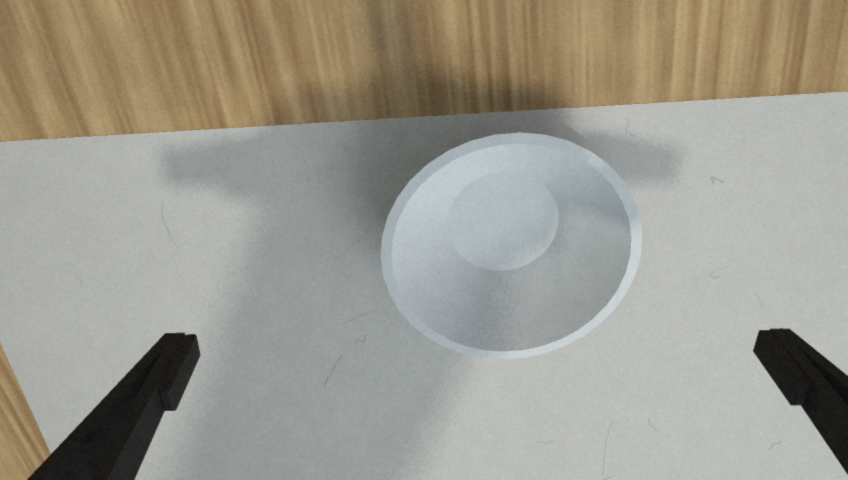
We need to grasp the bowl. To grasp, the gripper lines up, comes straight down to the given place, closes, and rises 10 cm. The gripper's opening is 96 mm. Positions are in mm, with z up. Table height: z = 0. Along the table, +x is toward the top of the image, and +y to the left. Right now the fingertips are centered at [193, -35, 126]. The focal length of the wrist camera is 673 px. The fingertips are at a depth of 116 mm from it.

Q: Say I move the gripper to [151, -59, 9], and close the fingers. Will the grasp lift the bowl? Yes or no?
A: Yes

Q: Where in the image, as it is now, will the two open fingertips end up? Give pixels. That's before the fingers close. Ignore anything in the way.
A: [377, 234] and [648, 232]

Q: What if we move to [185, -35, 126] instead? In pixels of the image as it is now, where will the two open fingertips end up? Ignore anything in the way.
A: [206, 380] and [743, 376]

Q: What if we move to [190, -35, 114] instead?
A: [219, 317] and [723, 313]

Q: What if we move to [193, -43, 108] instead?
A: [264, 287] and [754, 284]
